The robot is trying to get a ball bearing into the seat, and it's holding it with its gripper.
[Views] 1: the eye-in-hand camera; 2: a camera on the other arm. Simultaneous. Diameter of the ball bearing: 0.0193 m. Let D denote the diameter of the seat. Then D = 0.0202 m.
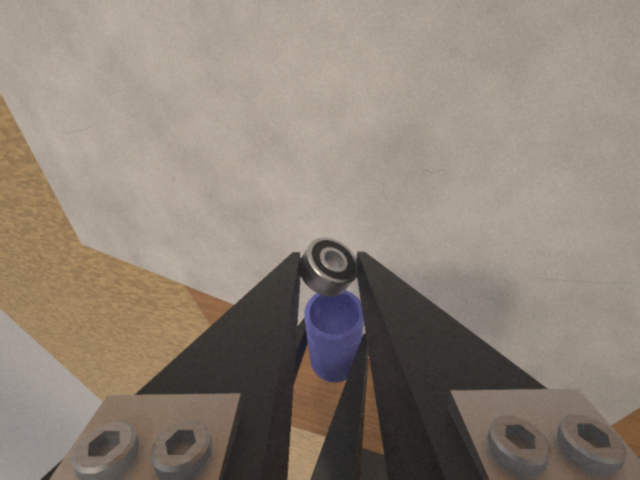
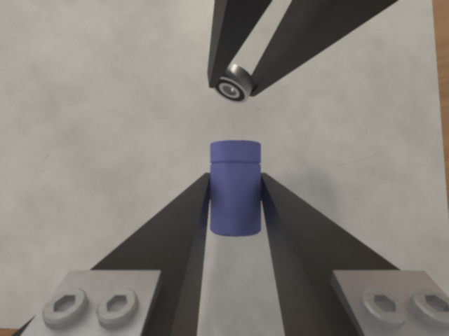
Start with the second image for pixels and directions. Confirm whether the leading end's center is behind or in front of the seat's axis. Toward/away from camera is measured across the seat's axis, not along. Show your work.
The second image: leading end at [229, 90], seat at [235, 143]
The first image: leading end at [323, 272], seat at [334, 311]
Let g be the gap along the axis, d the offset away from the second image's camera, and s the offset to the right in the second image
s ≈ -2.9 mm
In the second image it looks 25.5 mm out along the axis: 0.99 g - 0.15 d = 25.5
In the first image it looks 13.5 mm out along the axis: 0.54 g + 0.76 d - 0.36 s = 13.5
Solving: g = 25.5 mm, d = -1.7 mm
Final answer: In front

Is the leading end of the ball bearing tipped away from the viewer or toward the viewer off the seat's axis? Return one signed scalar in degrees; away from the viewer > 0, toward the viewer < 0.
-11
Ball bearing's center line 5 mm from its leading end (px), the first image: [330, 264]
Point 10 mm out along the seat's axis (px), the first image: [333, 297]
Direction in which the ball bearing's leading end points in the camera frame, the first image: [-0.42, 0.62, 0.66]
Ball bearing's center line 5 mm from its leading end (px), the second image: [233, 82]
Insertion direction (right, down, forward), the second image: [0.00, 1.00, -0.05]
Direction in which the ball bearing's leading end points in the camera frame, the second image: [-0.41, 0.88, -0.22]
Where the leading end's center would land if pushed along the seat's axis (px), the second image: [229, 143]
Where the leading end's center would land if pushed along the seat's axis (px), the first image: [325, 312]
